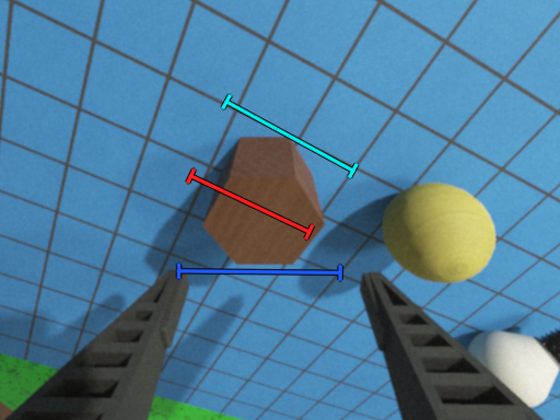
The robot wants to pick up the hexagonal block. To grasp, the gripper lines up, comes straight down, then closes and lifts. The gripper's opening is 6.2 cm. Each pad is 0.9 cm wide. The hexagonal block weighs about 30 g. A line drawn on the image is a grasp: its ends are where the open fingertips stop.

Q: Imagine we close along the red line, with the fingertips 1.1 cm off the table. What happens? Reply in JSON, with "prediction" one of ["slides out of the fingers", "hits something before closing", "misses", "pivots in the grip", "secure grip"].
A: {"prediction": "secure grip"}
